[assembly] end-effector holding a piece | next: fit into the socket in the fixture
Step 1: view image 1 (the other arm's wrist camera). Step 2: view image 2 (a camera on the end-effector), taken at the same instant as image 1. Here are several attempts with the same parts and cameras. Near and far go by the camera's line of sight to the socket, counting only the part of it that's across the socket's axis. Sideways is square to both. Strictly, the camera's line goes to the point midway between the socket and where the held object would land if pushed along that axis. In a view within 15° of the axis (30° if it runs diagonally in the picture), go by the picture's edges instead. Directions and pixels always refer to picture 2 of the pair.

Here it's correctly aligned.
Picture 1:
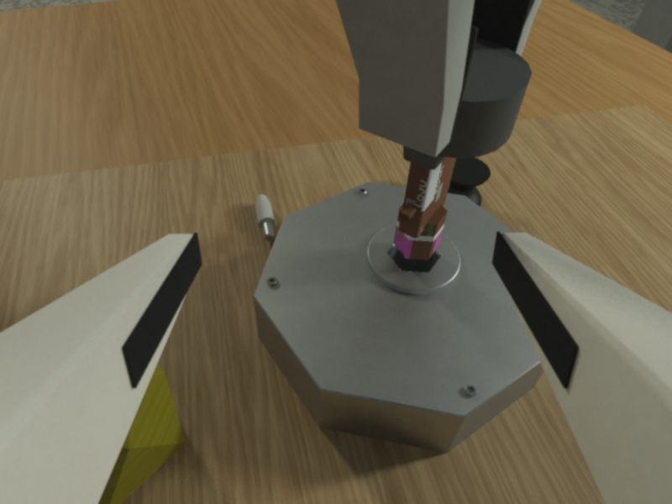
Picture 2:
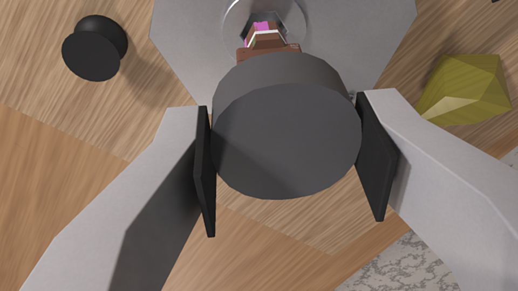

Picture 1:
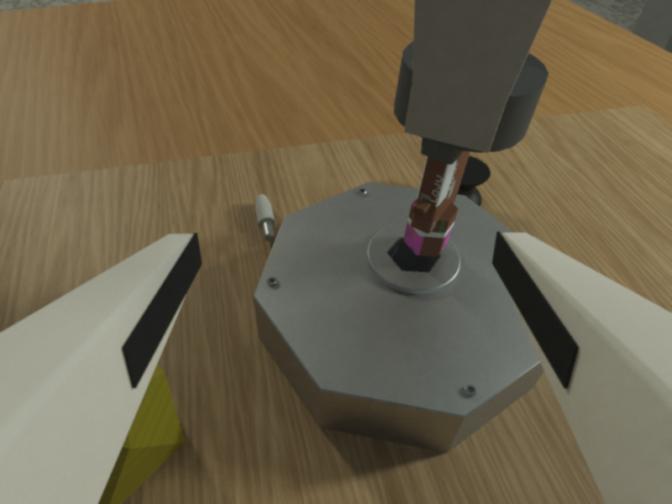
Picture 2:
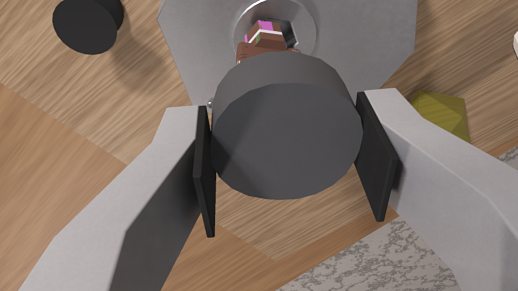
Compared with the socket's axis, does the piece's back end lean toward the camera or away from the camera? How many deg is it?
Toward, 2.0°
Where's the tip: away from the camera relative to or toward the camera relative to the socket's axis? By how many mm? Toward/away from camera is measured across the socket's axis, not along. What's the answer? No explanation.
Toward, 4.0 mm
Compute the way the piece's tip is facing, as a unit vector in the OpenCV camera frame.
[-0.07, -0.64, 0.77]

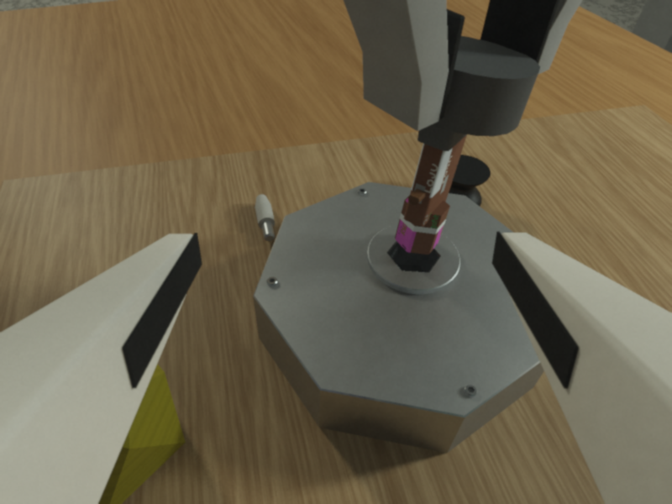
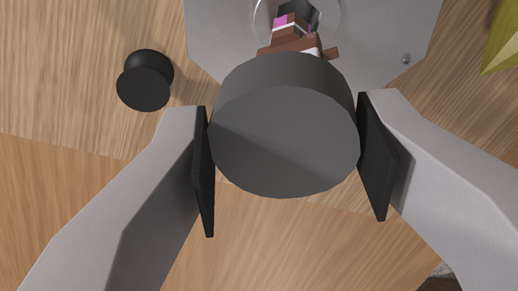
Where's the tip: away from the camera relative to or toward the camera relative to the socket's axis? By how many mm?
Away, 1.5 mm
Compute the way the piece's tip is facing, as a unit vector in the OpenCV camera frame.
[0.09, -0.67, 0.73]

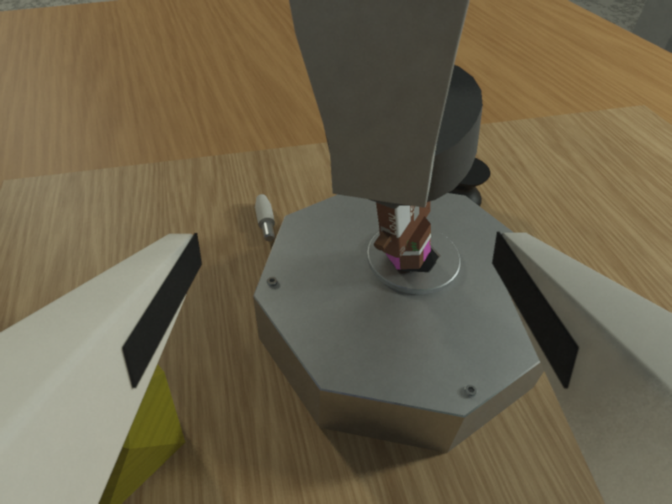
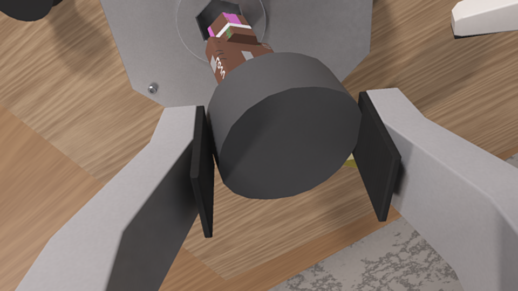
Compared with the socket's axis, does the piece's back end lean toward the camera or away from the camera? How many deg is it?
Away, 6.5°
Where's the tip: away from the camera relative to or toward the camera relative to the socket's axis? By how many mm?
Away, 2.4 mm
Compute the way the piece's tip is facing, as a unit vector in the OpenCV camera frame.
[-0.30, -0.66, 0.69]

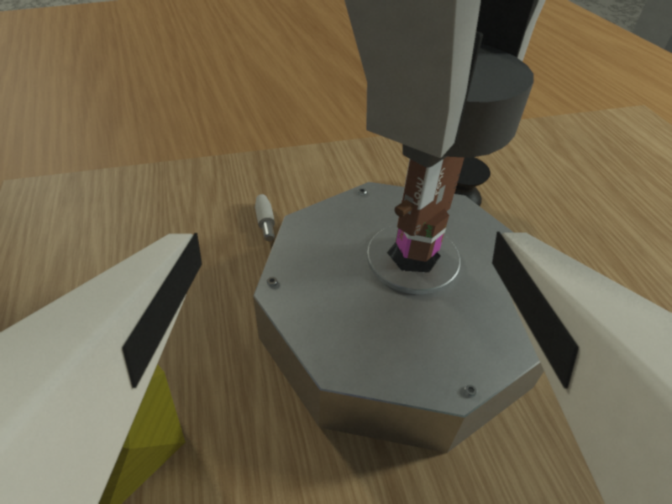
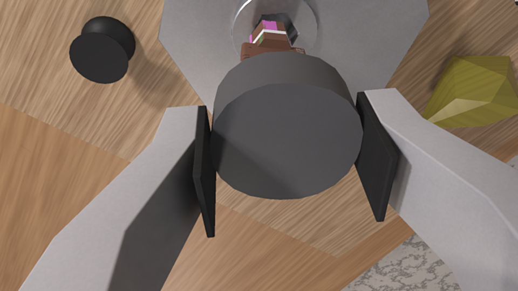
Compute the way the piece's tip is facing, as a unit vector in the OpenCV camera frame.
[-0.04, -0.64, 0.77]
